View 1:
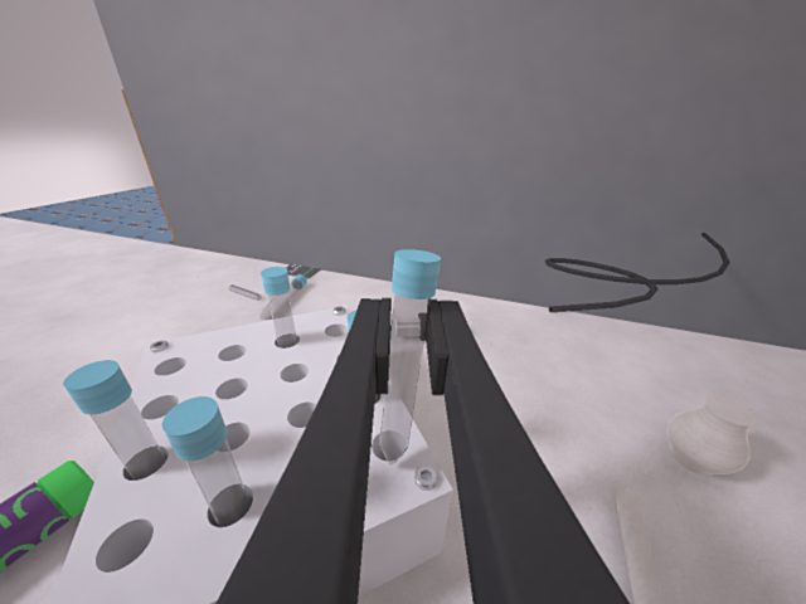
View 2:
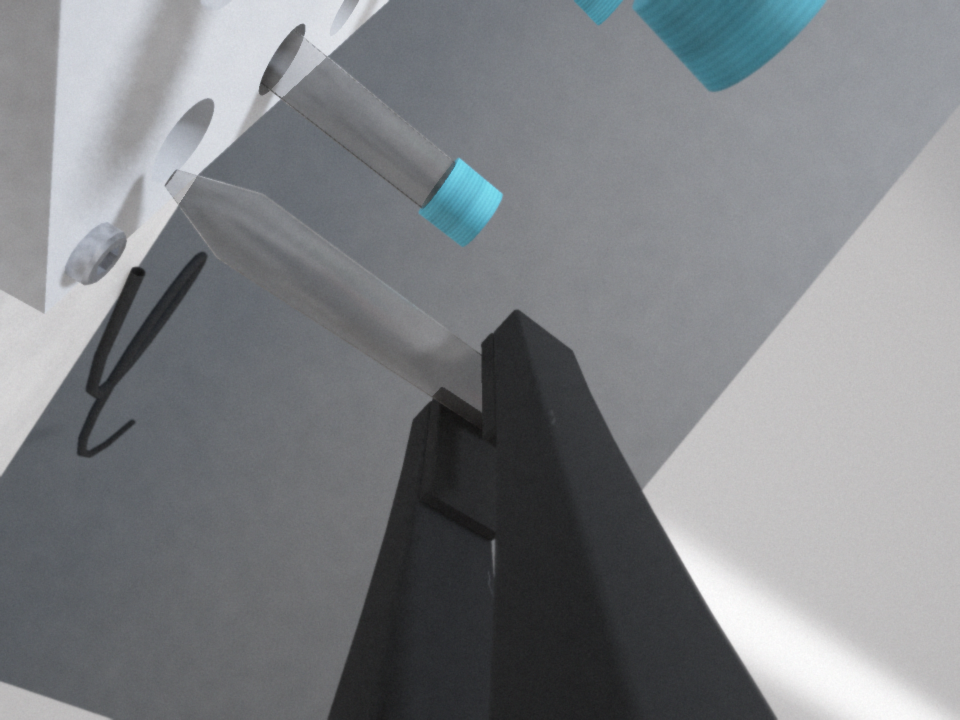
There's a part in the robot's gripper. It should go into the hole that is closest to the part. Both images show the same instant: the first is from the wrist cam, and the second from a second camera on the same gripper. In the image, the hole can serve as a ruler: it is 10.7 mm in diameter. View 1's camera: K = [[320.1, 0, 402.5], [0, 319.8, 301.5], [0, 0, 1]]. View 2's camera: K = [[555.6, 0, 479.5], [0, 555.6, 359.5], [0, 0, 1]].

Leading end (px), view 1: (391, 461)
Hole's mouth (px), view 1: (389, 445)
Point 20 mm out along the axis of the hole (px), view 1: (389, 398)
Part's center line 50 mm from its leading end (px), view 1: (412, 300)
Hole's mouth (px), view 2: (184, 141)
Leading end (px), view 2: (170, 177)
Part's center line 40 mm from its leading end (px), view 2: (469, 384)
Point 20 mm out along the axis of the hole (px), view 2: (344, 254)
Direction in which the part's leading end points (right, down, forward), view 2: [-0.72, -0.52, -0.46]
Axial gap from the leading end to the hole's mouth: 2.5 mm
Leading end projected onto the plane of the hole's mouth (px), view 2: (146, 161)
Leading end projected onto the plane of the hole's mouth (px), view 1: (391, 467)

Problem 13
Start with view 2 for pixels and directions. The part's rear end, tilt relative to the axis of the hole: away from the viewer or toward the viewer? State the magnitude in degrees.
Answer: Away, 8.8°

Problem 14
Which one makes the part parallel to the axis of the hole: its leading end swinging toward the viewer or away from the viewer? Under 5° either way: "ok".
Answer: Away

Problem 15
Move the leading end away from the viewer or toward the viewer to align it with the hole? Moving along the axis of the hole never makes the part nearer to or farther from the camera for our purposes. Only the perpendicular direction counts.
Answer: Away

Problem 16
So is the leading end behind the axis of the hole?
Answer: No

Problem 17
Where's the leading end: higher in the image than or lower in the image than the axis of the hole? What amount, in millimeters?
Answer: Lower, 3.8 mm

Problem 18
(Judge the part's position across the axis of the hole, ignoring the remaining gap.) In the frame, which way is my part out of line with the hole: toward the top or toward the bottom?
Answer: bottom

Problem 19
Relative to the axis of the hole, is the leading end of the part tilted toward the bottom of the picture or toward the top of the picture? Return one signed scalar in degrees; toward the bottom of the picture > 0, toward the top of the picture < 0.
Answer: -0.9

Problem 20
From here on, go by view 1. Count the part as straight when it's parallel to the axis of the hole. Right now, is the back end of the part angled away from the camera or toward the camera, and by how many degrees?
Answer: Away from the camera, 7.5 degrees

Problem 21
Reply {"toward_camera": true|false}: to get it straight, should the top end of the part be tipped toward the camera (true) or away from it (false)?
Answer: {"toward_camera": true}

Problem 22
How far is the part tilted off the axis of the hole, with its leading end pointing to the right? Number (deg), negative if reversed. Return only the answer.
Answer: -4.6

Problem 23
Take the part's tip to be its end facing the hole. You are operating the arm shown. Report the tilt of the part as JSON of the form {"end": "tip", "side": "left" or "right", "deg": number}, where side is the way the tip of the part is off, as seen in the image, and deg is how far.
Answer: {"end": "tip", "side": "left", "deg": 4.6}

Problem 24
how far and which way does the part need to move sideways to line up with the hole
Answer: 0.8 mm left

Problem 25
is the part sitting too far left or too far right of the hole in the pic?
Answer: too far right
